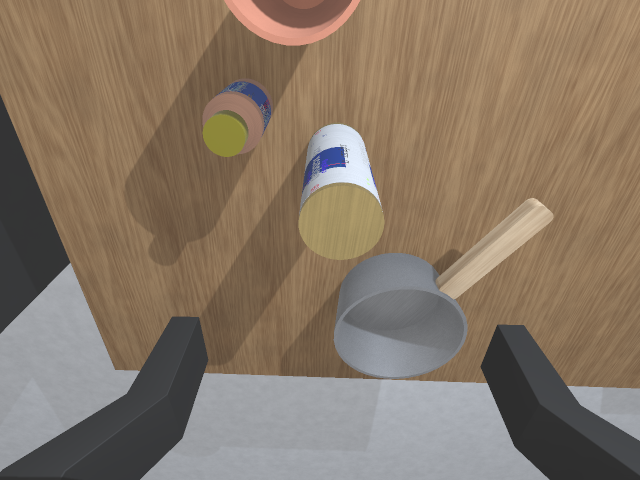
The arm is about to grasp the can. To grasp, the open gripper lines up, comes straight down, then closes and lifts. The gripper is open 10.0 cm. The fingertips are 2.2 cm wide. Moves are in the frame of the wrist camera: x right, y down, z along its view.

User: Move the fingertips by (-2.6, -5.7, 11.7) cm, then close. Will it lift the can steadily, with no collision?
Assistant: No.
